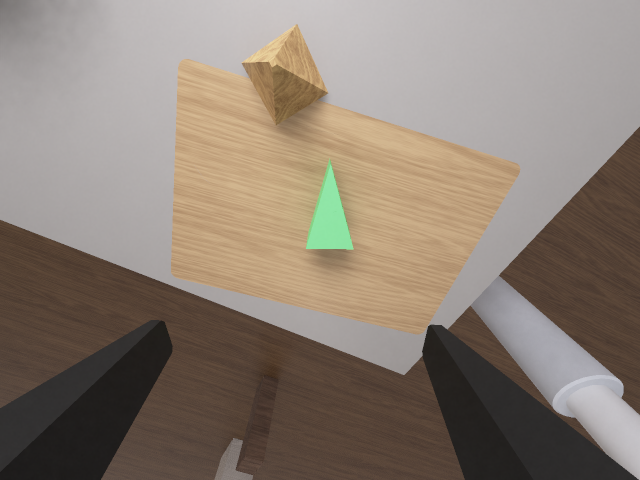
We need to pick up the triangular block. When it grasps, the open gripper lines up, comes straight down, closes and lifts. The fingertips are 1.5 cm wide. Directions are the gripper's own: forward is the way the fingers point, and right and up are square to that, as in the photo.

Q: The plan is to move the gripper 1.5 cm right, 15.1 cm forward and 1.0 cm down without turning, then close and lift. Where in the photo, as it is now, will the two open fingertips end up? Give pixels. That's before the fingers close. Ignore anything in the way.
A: (279, 220) and (380, 221)

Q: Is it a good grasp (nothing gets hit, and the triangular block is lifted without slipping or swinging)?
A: Yes.
